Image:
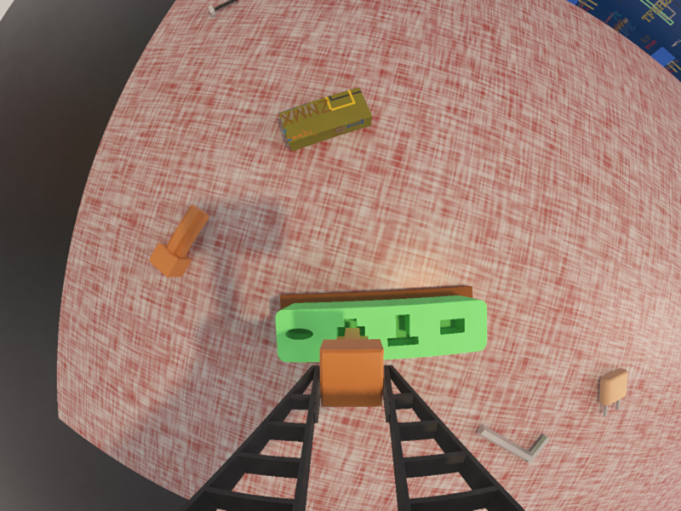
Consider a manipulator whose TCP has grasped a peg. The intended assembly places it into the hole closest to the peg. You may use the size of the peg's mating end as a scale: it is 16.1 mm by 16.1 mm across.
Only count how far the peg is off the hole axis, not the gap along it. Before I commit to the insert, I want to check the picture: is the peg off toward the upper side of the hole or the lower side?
It's off toward the lower side in the picture.
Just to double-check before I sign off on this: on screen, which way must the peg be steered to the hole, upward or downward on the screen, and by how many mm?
Upward, 2.2 mm
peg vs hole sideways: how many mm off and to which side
1.0 mm, right
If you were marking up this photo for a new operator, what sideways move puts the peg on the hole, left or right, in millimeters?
Left, 1.0 mm
